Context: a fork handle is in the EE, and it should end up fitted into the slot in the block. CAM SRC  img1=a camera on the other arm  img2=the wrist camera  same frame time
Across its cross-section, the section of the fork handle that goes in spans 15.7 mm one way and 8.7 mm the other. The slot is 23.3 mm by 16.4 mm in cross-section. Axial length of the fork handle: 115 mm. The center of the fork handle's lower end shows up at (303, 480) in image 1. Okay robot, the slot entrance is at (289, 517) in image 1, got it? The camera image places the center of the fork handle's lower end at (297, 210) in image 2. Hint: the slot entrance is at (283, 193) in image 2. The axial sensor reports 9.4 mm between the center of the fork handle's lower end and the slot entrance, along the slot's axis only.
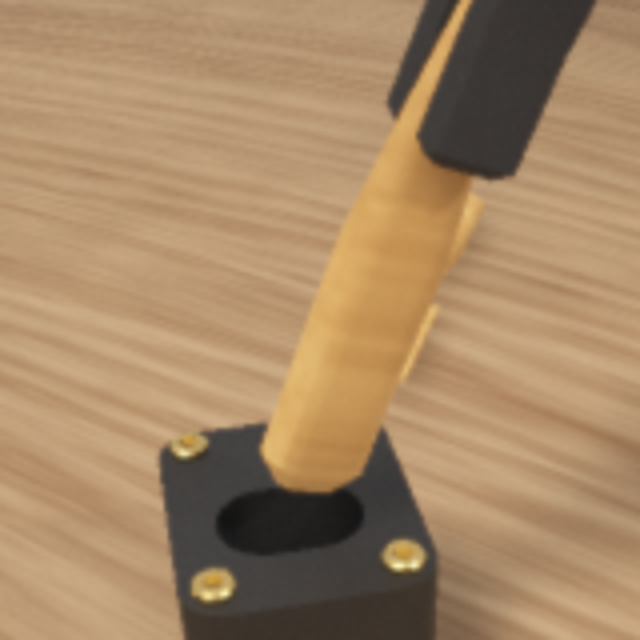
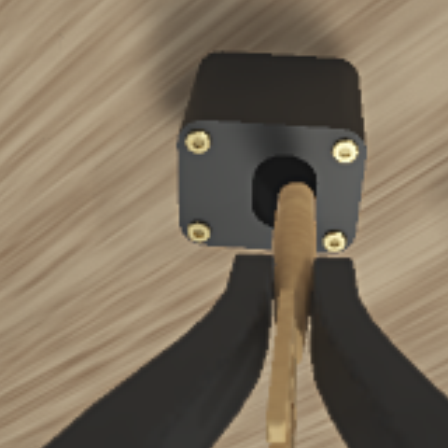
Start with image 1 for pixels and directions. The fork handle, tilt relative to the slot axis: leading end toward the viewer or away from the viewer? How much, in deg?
4° toward
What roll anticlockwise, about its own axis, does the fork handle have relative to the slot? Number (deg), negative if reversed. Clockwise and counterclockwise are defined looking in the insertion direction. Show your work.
Across its leading end, its midline runs from (274, 477) to (332, 483)
Matched to the slot, that would run from (274, 475) to (332, 485)
So it's rolled about 7° anticlockwise
Answer: 7
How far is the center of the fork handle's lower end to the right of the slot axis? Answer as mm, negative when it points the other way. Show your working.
Leading end at (303, 480), slot at (289, 517)
Gap along the axis ≈ 9.4 mm
Pushed straight in, it lands at (306, 530)
Its miss has a component of 15.8 px to the right
Scale that way ≈ 6.51 px/mm
Offset = 15.8 / 6.51 = 2.4 mm
Answer: 2.4
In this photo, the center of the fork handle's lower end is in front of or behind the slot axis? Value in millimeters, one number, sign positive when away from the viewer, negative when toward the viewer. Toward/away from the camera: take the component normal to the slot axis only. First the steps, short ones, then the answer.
Image 1: leading end at (303, 480), slot at (289, 517)
Image 2: leading end at (297, 210), slot at (283, 193)
Let g be the gap along the axis, d the offset away from image 1's camera, and s the offset to the right in image 1
s ≈ 2.4 mm
In image 1 it looks 5.3 mm out along the axis: 0.78 g + 0.62 d - 0.01 s = 5.3
In image 2 it looks 3.6 mm across the axis (right is positive): -0.99 d + 0.13 s = 3.6
Solving: g = 9.5 mm, d = -3.3 mm
Answer: -3.3
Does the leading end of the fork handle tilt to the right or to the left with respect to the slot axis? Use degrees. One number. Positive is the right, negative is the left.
-21
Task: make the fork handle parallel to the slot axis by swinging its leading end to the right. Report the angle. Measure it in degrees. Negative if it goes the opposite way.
21
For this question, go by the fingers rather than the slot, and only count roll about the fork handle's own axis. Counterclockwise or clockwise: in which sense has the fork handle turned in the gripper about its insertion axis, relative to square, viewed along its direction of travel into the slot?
Counterclockwise
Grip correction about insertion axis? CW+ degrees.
+5°
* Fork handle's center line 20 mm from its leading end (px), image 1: (348, 365)
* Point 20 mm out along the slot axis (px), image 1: (282, 409)
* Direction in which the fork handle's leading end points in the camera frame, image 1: [-0.33, 0.75, 0.57]
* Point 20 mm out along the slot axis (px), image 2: (280, 242)
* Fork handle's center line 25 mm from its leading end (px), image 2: (295, 241)
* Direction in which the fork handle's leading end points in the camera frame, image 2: [0.11, -0.20, 0.97]
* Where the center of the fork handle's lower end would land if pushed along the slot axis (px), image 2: (298, 188)
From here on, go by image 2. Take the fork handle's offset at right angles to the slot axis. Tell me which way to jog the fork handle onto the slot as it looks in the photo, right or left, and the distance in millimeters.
Left, 3.6 millimeters
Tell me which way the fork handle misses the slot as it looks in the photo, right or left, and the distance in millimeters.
Right, 3.6 millimeters
